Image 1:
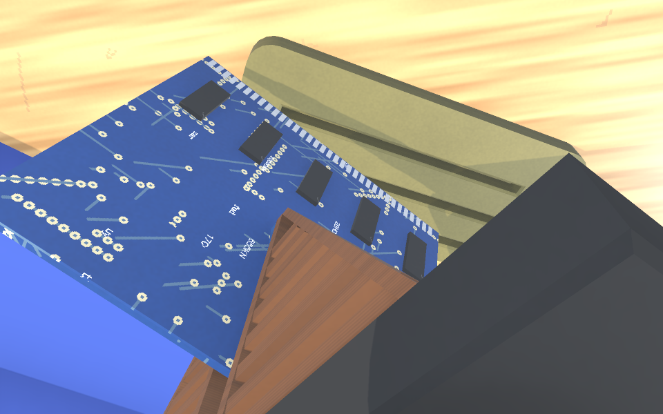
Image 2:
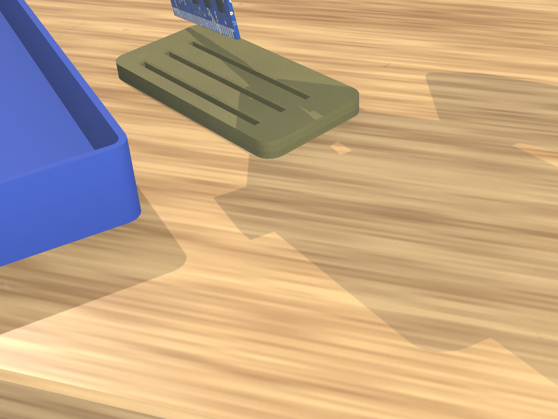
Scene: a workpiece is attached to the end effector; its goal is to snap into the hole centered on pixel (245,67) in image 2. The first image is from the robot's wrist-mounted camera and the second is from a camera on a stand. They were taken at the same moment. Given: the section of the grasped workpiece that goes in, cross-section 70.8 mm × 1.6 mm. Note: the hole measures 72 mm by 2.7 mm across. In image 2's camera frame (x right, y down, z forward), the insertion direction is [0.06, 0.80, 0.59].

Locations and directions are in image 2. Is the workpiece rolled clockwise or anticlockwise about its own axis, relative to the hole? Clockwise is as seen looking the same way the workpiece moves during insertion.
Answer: clockwise
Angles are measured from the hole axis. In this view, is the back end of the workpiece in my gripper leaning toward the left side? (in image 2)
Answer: Yes
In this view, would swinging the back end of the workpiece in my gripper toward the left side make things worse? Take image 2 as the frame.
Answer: Yes
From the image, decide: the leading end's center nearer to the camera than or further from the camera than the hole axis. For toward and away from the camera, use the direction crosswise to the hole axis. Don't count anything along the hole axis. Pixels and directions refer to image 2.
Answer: further
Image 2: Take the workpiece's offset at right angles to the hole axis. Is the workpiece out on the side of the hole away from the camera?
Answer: Yes
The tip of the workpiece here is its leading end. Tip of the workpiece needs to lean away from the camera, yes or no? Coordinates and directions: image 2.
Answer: Yes
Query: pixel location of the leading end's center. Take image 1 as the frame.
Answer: (327, 150)
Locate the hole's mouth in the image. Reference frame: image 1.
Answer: (407, 153)
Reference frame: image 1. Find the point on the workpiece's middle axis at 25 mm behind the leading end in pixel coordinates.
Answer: (299, 203)
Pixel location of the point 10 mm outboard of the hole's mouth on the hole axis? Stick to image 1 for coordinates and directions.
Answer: (412, 173)
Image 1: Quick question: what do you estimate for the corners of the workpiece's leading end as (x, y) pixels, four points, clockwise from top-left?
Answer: (213, 59), (434, 229), (430, 233), (210, 64)
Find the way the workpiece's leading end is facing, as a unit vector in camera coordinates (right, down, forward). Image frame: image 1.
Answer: [0.22, -0.52, 0.82]
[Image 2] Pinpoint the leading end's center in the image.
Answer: (204, 26)
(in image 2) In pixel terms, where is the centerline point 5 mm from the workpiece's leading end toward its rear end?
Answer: (201, 14)
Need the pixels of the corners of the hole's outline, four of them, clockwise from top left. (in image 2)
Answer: (187, 42), (192, 40), (310, 95), (305, 97)
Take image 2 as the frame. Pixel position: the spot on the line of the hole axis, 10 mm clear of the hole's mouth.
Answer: (243, 43)
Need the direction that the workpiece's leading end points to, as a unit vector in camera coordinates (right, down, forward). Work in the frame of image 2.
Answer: [0.22, 0.87, 0.43]
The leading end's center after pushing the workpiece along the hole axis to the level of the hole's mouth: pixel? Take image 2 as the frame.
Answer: (207, 51)
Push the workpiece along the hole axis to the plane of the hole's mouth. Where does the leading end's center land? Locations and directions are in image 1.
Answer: (327, 130)
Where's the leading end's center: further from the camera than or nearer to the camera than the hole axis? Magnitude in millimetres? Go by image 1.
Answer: 10 mm nearer
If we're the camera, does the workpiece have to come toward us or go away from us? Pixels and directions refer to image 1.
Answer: away from us
